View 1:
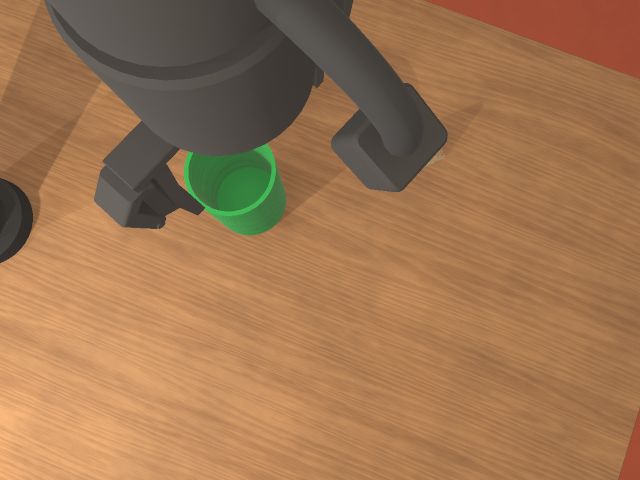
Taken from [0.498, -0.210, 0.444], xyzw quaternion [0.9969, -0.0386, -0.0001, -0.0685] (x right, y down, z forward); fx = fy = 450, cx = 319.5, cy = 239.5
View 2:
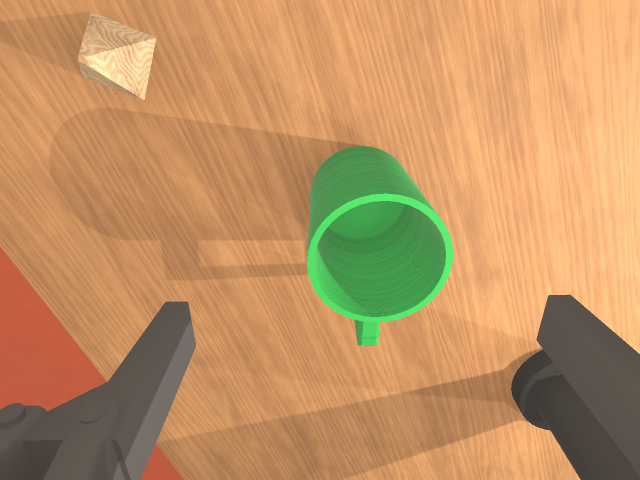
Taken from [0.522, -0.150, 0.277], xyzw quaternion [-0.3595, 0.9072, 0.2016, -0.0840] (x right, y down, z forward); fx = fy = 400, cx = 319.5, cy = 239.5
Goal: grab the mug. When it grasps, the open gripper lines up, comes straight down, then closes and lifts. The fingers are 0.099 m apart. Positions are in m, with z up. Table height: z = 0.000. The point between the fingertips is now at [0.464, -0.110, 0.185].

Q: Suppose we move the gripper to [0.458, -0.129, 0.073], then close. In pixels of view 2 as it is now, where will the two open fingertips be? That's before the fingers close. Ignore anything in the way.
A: [282, 177] and [470, 174]

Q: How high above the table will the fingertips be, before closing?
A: 0.073 m

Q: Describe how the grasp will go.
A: A finger catches its edge, and pushes it aside.

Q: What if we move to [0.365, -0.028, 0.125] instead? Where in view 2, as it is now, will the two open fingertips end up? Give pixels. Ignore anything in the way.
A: [282, 444] and [461, 441]

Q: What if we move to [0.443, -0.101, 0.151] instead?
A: [249, 315] and [508, 311]

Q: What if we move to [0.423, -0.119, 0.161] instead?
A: [320, 332] and [595, 327]

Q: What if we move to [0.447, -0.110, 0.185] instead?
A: [240, 357] and [574, 351]

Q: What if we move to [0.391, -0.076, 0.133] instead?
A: [306, 384] and [513, 381]

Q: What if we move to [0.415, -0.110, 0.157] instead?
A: [318, 351] and [577, 347]

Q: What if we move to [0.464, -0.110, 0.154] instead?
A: [216, 271] and [498, 267]

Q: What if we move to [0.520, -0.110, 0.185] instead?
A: [2, 196] and [412, 189]
